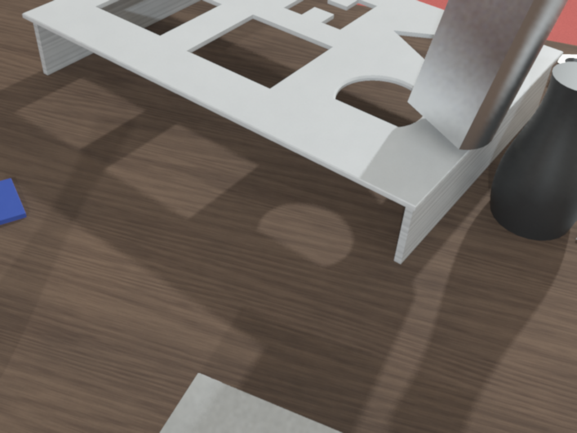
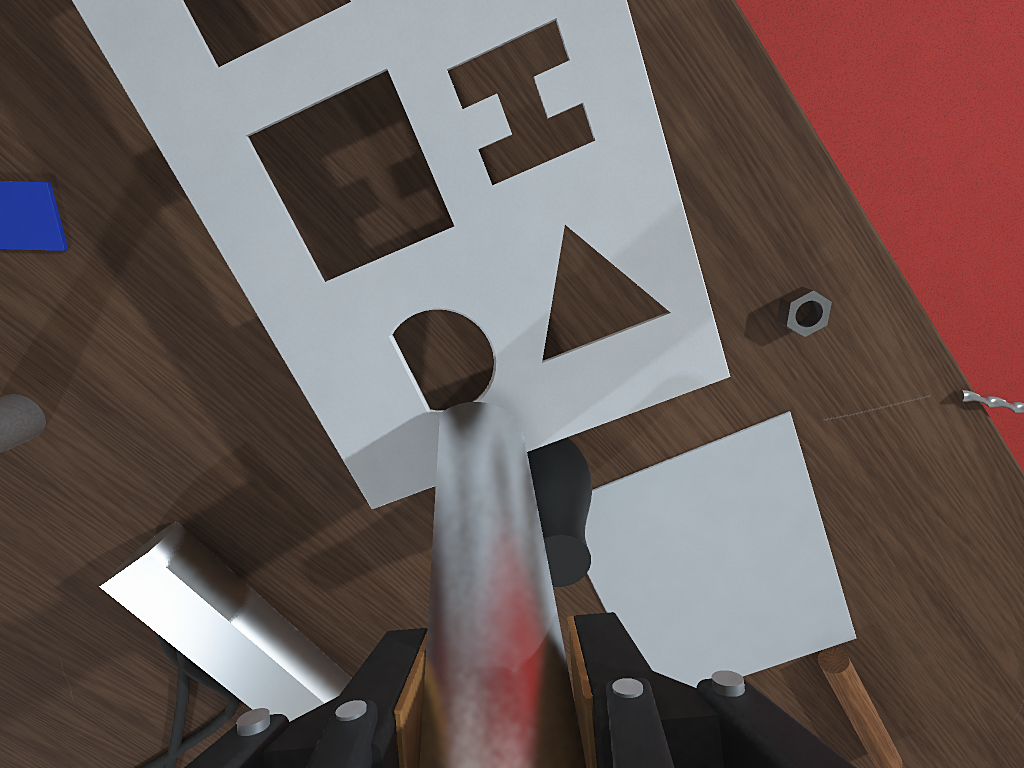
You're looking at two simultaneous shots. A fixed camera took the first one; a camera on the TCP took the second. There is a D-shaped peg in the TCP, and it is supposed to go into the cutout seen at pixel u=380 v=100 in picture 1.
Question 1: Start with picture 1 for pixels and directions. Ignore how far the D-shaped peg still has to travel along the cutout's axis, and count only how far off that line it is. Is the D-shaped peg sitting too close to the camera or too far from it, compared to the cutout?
Too close

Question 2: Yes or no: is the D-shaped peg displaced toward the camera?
Yes

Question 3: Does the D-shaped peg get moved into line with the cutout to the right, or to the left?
left

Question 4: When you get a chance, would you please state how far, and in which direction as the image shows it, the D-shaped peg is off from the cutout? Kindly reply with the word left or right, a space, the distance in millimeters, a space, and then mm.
right 28.8 mm

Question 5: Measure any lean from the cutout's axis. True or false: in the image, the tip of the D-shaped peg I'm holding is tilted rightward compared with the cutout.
False

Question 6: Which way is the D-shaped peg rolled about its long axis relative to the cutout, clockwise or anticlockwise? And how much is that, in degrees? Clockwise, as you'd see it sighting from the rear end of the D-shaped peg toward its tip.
17 deg clockwise

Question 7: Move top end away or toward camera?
away

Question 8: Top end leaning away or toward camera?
toward
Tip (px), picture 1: (450, 118)
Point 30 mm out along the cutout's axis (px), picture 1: (391, 34)
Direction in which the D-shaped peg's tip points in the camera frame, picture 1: [-0.19, 0.66, 0.73]
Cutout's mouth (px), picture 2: (439, 363)
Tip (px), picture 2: (474, 445)
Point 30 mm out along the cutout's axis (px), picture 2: (428, 395)
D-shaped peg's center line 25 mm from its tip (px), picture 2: (476, 491)
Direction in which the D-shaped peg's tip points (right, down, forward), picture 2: [-0.09, -0.48, 0.87]
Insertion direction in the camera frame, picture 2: [-0.02, -0.35, 0.94]
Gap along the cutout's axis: 5.4 mm
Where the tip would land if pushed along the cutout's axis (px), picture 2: (475, 438)
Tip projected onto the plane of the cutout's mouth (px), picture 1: (448, 129)
